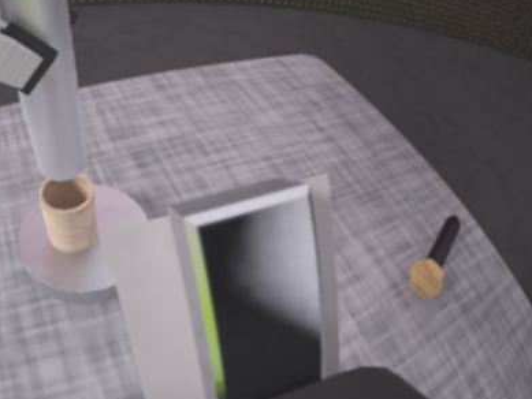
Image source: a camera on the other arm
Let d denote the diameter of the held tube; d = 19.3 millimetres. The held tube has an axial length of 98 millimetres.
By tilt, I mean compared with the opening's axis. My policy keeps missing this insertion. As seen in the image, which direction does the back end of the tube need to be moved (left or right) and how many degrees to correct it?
Right, 2 degrees

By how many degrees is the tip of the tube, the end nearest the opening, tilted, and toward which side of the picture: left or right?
2° to the right

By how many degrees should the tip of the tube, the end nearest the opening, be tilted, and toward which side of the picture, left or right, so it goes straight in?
2° to the left

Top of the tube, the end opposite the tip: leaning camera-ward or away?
Camera-ward

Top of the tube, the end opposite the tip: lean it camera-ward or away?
Away

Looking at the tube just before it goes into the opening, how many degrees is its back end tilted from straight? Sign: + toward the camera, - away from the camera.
+4°

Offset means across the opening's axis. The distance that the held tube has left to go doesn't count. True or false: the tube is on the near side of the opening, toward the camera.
False

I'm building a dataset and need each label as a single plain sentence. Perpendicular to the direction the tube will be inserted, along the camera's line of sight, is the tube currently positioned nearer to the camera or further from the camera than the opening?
It is positioned further from the camera.

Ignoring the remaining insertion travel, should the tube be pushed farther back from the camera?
No.
